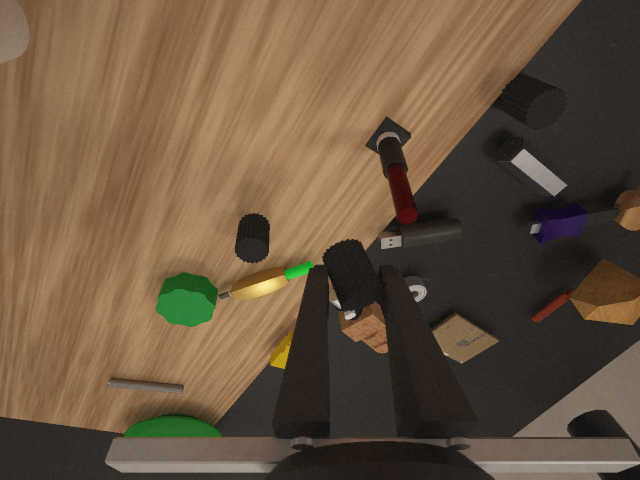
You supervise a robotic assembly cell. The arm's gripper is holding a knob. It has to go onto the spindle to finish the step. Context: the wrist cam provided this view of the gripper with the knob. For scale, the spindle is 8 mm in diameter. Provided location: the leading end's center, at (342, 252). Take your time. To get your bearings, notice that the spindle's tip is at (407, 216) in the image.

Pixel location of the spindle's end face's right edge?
(418, 214)
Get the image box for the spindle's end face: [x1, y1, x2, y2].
[396, 208, 418, 223]
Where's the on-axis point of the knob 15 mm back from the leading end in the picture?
(355, 283)
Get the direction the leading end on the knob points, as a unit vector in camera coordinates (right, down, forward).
[-0.32, -0.78, 0.53]
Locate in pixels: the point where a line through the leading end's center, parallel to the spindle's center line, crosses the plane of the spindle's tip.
(341, 245)
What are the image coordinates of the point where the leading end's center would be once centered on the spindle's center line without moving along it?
(409, 222)
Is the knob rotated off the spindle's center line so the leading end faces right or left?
Left
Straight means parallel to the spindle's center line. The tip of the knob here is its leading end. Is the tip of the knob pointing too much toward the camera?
Yes
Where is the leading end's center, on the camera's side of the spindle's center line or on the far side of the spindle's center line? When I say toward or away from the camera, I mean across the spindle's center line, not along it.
Far side
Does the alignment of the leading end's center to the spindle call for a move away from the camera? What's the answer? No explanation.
No
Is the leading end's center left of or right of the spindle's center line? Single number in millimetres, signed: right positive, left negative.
-27
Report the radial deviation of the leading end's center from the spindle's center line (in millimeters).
29 mm
